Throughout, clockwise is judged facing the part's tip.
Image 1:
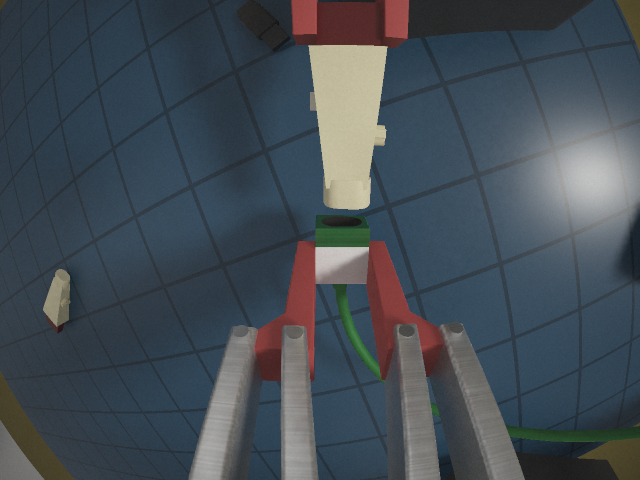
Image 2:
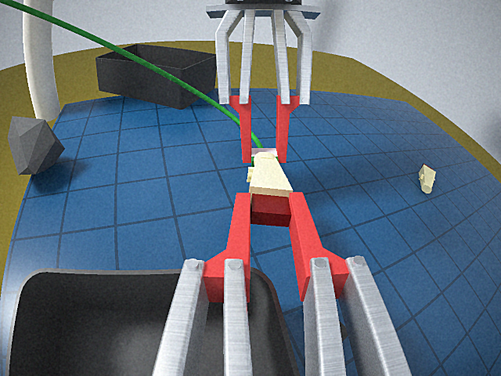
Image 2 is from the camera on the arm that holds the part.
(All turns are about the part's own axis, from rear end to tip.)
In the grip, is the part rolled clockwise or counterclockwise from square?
Counterclockwise
